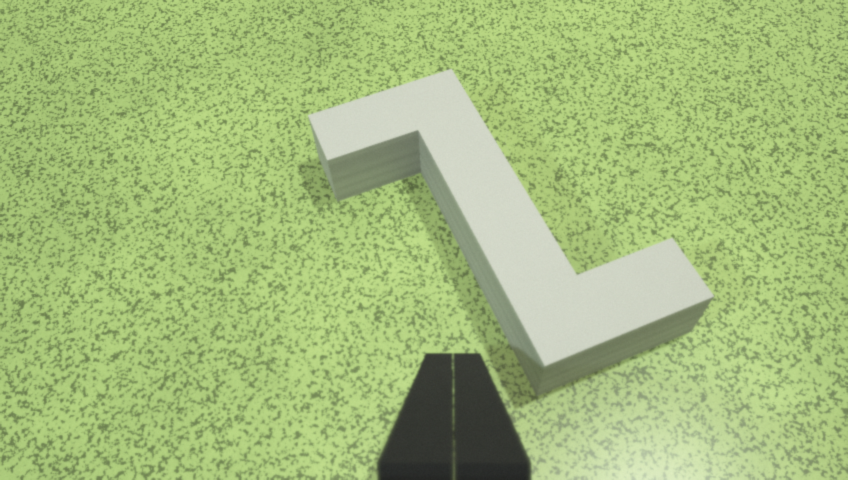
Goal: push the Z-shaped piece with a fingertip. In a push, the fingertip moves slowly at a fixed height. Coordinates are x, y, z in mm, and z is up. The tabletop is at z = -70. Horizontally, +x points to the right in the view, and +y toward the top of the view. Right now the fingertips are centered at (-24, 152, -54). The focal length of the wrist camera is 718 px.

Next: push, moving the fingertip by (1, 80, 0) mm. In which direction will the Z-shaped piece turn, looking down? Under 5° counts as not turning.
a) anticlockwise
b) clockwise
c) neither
b
